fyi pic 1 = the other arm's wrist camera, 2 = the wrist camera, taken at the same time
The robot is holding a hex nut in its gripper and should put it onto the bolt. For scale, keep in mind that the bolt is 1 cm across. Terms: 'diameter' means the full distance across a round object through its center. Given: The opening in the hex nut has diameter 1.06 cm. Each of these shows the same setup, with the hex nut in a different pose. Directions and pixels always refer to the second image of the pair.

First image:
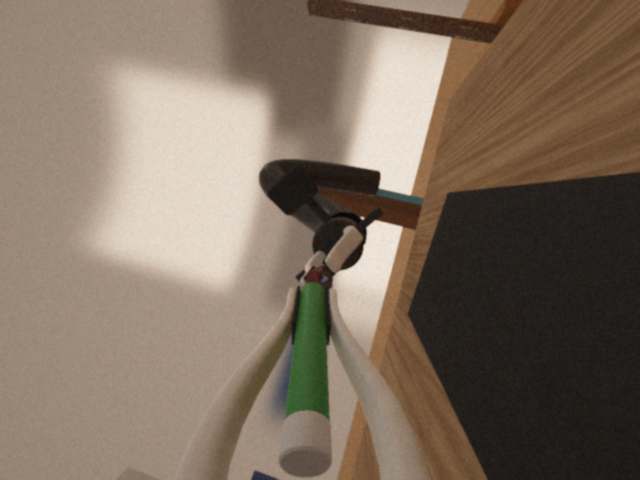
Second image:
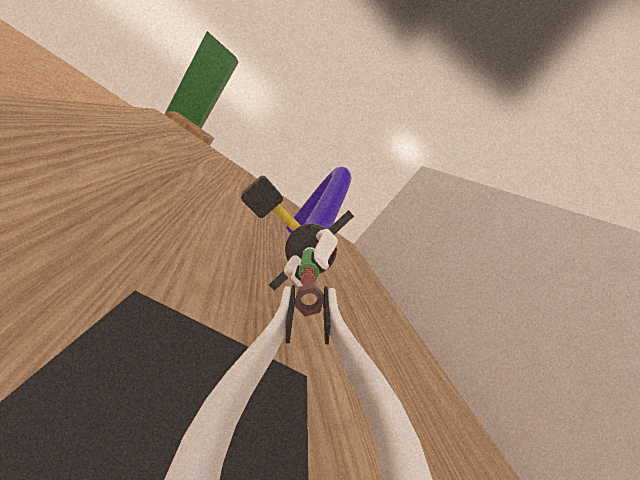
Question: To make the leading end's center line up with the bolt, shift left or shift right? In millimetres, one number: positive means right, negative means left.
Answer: -1
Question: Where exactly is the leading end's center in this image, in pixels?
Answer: [309, 296]
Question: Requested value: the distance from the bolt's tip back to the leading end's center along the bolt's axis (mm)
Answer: 4

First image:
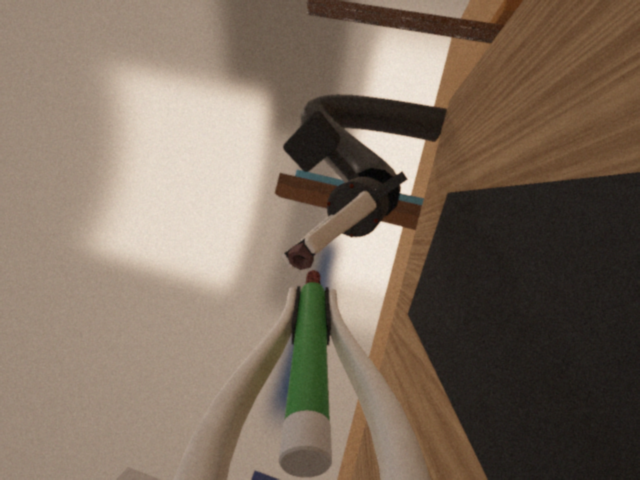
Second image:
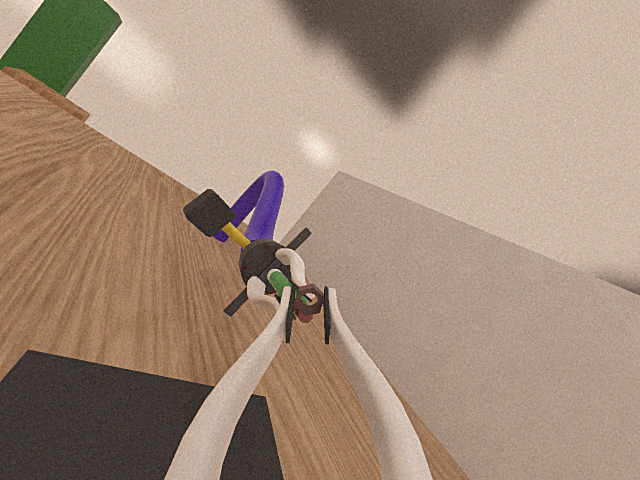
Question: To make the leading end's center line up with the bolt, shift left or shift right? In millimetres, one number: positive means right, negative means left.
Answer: -1
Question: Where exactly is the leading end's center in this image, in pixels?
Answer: [309, 297]
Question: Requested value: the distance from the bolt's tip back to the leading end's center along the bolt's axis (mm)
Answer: 3

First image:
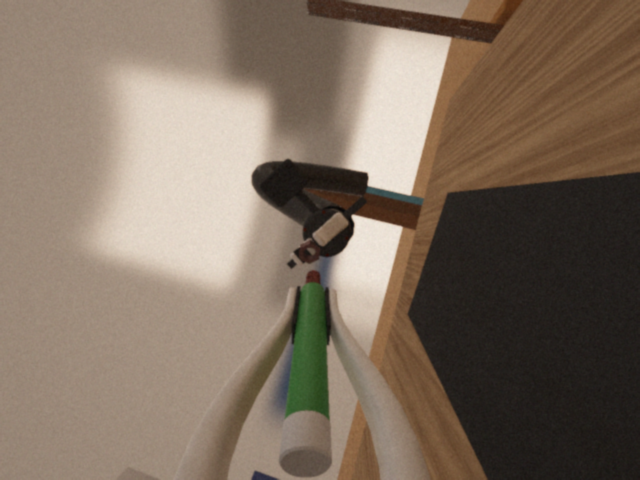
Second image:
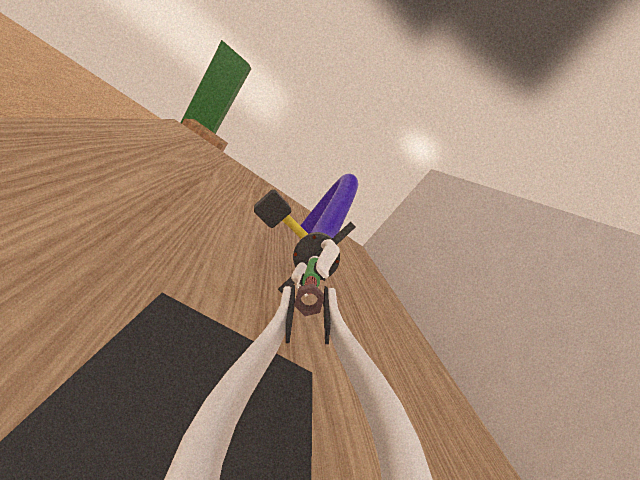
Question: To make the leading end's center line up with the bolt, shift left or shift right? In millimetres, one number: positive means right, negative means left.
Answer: -1
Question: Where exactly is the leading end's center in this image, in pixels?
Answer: [309, 297]
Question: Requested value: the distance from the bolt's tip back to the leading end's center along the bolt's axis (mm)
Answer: 30

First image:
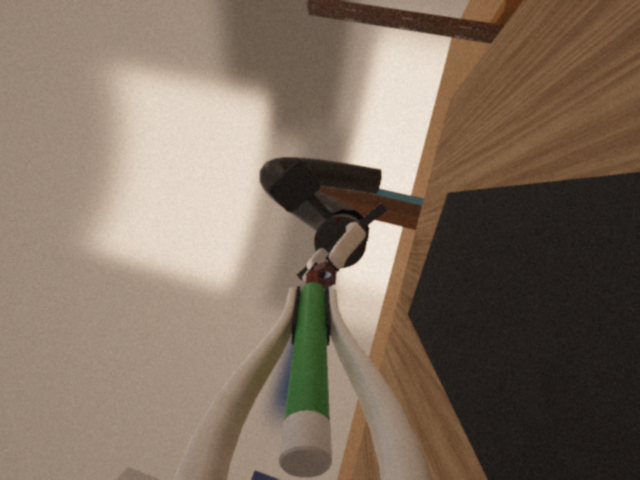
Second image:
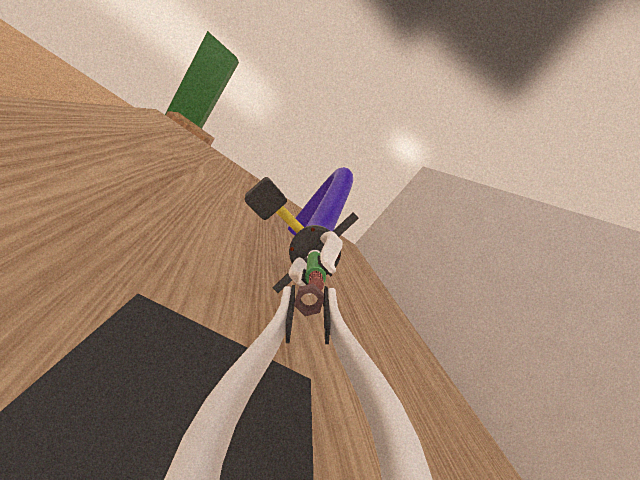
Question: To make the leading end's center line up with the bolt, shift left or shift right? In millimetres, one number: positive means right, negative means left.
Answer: 4
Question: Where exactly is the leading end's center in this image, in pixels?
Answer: [309, 297]
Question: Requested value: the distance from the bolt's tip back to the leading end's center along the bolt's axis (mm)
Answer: 1
